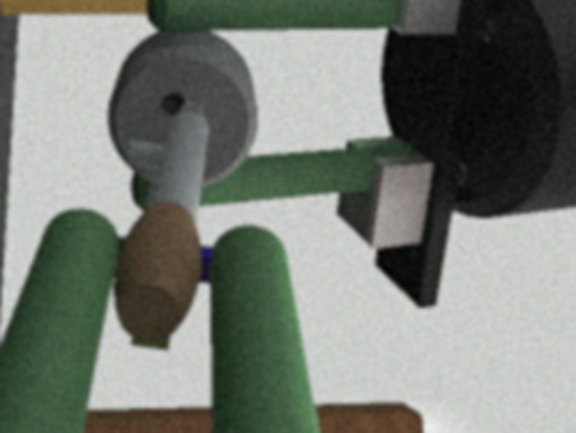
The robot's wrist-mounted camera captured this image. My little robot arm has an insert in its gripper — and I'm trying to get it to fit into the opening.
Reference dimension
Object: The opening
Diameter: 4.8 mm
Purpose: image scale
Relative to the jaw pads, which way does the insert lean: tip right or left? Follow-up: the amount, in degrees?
Right, 4 deg
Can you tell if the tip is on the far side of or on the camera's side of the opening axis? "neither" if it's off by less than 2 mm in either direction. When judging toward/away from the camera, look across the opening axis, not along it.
neither
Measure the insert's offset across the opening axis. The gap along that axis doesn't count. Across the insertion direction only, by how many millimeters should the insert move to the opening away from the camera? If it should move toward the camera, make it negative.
-1.0 mm
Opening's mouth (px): (173, 104)
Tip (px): (192, 112)
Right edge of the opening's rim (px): (186, 105)
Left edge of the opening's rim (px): (161, 103)
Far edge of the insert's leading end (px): (191, 122)
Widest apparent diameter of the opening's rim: 25 px
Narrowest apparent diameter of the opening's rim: 24 px
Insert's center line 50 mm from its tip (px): (161, 253)
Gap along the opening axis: 0.3 mm
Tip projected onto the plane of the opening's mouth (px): (192, 111)
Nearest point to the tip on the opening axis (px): (173, 105)
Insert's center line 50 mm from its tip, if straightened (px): (186, 257)
